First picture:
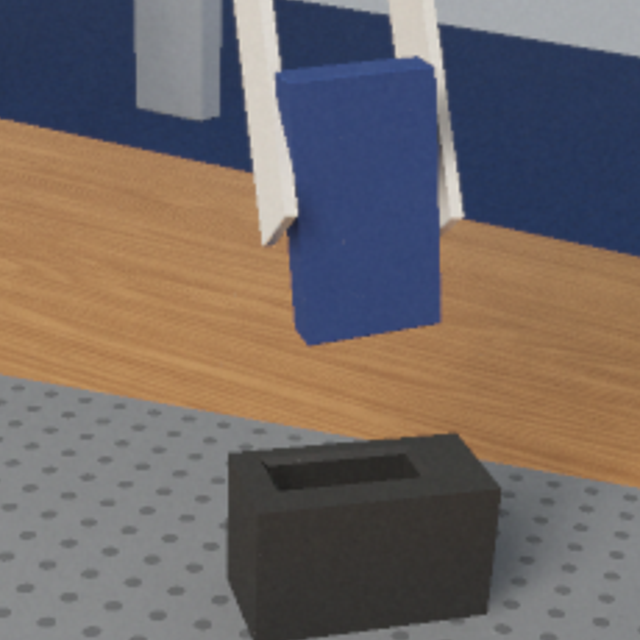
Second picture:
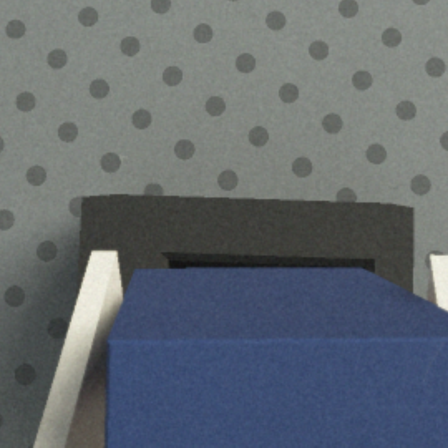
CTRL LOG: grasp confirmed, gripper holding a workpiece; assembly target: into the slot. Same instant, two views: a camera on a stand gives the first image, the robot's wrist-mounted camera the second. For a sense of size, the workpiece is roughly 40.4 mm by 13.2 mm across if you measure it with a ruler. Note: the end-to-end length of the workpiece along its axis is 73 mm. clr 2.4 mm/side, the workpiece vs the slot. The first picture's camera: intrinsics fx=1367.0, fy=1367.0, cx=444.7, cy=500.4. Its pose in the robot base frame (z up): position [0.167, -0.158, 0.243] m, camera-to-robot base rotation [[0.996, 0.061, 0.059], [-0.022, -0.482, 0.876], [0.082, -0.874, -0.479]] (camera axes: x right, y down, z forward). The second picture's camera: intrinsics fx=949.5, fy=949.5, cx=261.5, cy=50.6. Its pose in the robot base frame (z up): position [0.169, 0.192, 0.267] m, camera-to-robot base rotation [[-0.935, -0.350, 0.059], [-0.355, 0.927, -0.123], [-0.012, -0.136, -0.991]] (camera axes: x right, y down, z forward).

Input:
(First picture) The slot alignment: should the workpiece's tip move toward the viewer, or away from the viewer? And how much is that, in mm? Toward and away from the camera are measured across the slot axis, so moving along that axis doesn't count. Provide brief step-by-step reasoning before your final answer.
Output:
Tip at [368, 327], slot at [346, 467]
Gap along the axis ≈ 48.6 mm
Pushed straight in, it lands at [359, 475]
Its miss has a component of 7.1 px toward the viewer
Scale that way ≈ 1.51 px/mm
Offset = 7.1 / 1.51 = 4.7 mm
So: 4.7 mm away

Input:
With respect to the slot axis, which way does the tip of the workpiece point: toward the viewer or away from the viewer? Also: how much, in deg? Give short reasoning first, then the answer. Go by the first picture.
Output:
If it were straight, the workpiece would be seen about 68° from end-on
It's seen about 67° from end-on
Its rear end leans 68 - 67 = 1° toward the viewer, so its tip points away from the viewer
So: 1° away

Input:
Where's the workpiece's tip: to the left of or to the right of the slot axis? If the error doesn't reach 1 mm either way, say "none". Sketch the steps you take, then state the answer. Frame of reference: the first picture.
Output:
Tip at [368, 327], slot at [346, 467]
Gap along the axis ≈ 48.6 mm
Pushed straight in, it lands at [359, 475]
Its miss has a component of 13.9 px to the right
Scale that way ≈ 3.25 px/mm
Offset = 13.9 / 3.25 = 4.3 mm
So: Right

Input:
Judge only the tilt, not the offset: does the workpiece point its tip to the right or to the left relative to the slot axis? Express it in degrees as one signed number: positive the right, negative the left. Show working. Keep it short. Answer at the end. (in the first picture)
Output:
Tip at [368, 327]
50 mm back along its center line: [359, 156]
If it were straight, that would be at [378, 155]
The difference has a component of 18.7 px to the left
At about 3.69 px/mm, that's 18.7 / 3.69 = 5.1 mm
Its rear end leans asin(5.1 / 50) = 6° that way, so its tip points to the right
So: 6
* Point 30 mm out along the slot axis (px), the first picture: [350, 378]
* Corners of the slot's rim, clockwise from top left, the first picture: [267, 460], [405, 448], [424, 473], [282, 487]
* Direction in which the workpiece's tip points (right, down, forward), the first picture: [0.02, 0.86, 0.51]
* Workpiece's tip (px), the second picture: [249, 306]
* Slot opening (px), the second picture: [265, 305]
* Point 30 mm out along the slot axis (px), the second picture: [264, 324]
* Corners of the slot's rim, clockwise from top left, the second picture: [167, 261], [365, 267], [364, 349], [164, 342]
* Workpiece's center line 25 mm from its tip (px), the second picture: [262, 329]
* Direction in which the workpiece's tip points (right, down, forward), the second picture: [-0.09, 0.13, 0.99]
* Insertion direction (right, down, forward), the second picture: [0.01, 0.14, 0.99]
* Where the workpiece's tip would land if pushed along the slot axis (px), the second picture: [254, 278]
